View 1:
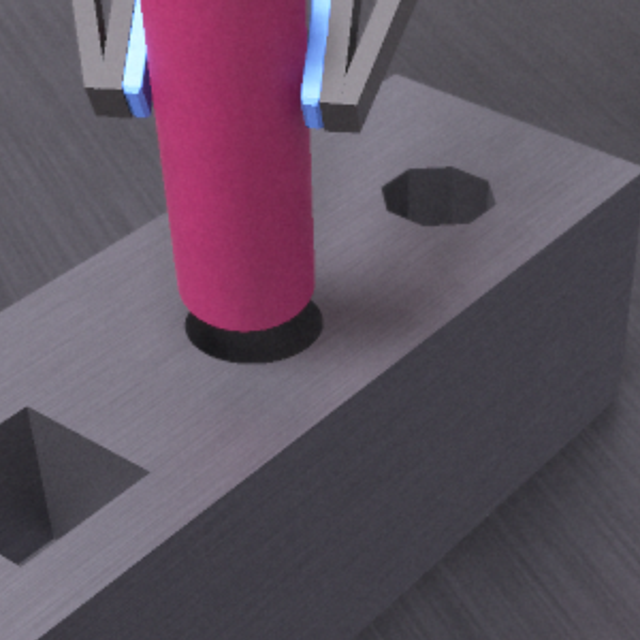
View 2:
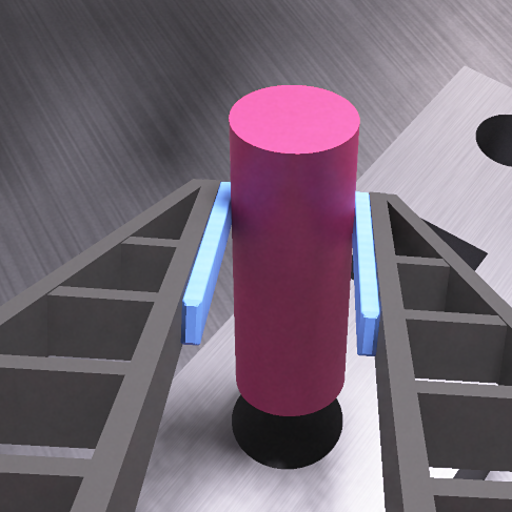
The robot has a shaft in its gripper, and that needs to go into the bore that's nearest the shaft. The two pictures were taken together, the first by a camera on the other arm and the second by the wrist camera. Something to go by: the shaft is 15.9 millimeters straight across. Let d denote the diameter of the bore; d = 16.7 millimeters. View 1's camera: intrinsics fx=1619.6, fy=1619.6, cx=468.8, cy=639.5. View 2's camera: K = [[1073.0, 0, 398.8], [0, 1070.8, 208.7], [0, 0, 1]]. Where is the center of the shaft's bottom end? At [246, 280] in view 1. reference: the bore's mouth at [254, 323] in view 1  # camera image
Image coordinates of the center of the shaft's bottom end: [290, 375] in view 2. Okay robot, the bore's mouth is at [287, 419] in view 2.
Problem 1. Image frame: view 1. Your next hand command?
Swing the shaft's rear end 12 degrees further from the camera, pivoting on its tip. Shift the shaft 1 mm to the right and 3 mm further from the camera. Then slide it straight in.
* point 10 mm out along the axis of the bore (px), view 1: [249, 251]
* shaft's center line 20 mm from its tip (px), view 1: [235, 144]
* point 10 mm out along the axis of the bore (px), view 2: [290, 383]
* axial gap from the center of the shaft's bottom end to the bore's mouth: 8 mm
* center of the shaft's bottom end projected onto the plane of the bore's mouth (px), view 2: [288, 403]
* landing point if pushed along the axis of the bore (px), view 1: [250, 336]
